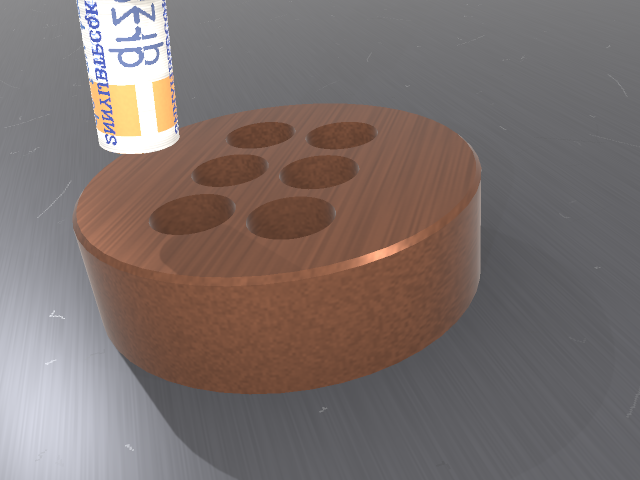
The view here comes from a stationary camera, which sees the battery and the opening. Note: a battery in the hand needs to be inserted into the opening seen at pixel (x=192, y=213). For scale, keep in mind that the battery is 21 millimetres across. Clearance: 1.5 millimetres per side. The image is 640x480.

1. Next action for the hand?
Swing the battery's rear end 6° left, pivoting on its lower end. Shift the battery 9.3 mm right and 7.8 mm to the near side. Then guide it straight in.
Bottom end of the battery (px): [139, 140]
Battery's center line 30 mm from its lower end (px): [124, 26]
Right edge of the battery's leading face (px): [179, 136]
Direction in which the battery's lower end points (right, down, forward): [0.00, 0.87, 0.48]
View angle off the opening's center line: 64°
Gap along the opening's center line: 20.7 mm
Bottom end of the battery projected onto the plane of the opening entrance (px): [156, 208]
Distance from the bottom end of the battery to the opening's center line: 12.2 mm
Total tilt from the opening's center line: 6°
